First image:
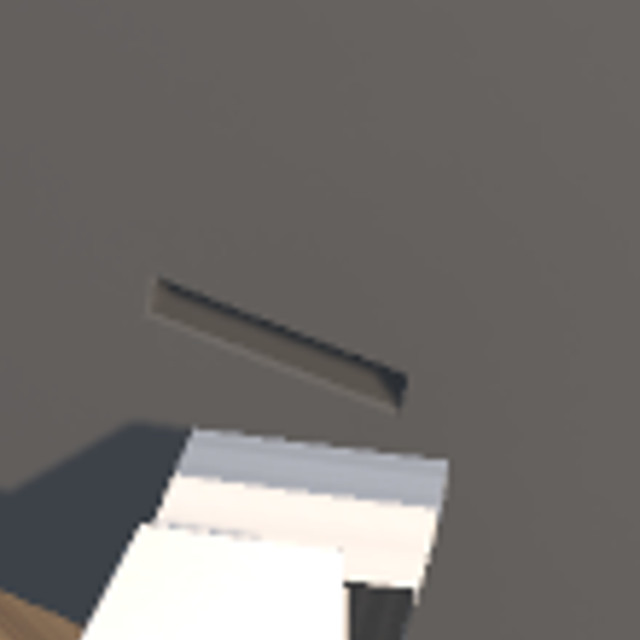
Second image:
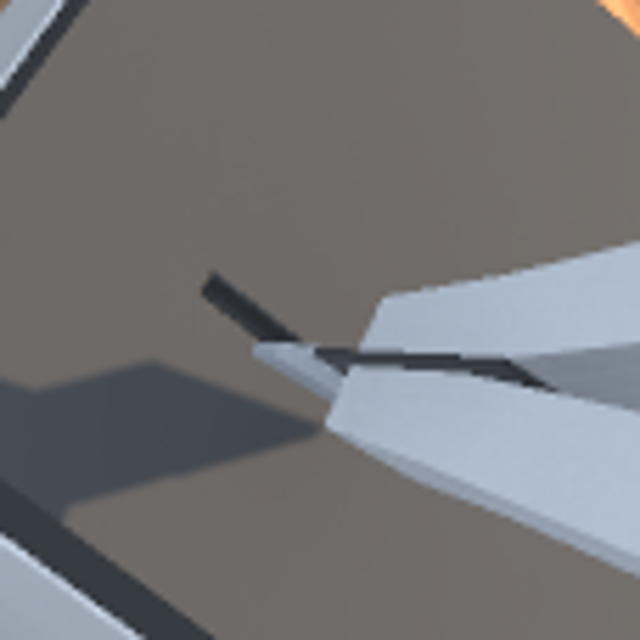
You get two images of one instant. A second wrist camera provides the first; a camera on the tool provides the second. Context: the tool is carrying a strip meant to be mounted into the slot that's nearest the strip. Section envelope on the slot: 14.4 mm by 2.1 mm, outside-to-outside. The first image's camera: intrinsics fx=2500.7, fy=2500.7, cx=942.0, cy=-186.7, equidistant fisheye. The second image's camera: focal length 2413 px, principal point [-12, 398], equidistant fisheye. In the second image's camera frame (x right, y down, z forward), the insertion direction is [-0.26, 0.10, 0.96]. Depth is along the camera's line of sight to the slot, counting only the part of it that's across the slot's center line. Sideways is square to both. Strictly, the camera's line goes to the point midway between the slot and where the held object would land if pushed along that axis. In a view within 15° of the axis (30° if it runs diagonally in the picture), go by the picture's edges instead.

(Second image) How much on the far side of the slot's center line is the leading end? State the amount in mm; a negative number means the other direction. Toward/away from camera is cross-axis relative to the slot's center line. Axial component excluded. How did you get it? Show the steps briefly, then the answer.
The second image: leading end at [315, 385], slot at [270, 333]
The first image: leading end at [320, 454], slot at [273, 345]
Let g be the gap along the axis, d the offset away from the second image's camera, and s the offset downward in the second image
s ≈ 5.3 mm
In the second image it looks 2.3 mm out along the axis: 0.39 g + 0.92 d - 0.03 s = 2.3
In the first image it looks 2.8 mm out along the axis: 0.62 g - 0.76 d + 0.19 s = 2.8
Solving: g = 4.1 mm, d = 1.0 mm
=> 1.0
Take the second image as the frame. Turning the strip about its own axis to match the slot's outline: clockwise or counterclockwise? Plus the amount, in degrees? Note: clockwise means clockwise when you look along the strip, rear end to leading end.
Clockwise, 10°
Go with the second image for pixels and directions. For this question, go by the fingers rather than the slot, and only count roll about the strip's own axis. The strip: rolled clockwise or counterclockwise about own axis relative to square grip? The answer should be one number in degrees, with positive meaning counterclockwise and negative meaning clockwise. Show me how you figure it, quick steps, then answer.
Across its leading end, its midline runs from [312, 391] to [318, 379]
Square in the fingers, that would run from [312, 391] to [318, 379]
So it's rolled about 0°
=> 0
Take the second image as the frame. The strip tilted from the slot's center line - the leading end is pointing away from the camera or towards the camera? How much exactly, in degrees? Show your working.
Leading end at [315, 385]
10 mm back along its center line: [376, 390]
If it were straight, that would be at [363, 372]
The difference has a component of 9.1 px away from the camera
At about 11.19 px/mm, that's 9.1 / 11.19 = 0.8 mm
Its rear end leans asin(0.8 / 10) = 5° that way, so its leading end points towards the camera
=> Towards, 5°
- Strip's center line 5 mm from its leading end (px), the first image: [300, 513]
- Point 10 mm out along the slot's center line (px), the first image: [194, 440]
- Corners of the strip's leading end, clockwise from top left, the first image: [193, 428], [449, 461], [449, 479], [195, 446]
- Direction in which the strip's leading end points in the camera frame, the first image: [0.00, -0.38, 0.93]
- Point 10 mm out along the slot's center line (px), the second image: [315, 318]
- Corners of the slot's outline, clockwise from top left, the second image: [212, 273], [340, 373], [327, 393], [199, 293]
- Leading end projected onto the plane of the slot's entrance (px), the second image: [297, 390]
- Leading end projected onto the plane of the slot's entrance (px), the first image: [349, 416]
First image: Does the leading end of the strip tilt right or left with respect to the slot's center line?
Left
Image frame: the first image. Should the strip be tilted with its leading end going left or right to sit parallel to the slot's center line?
Right
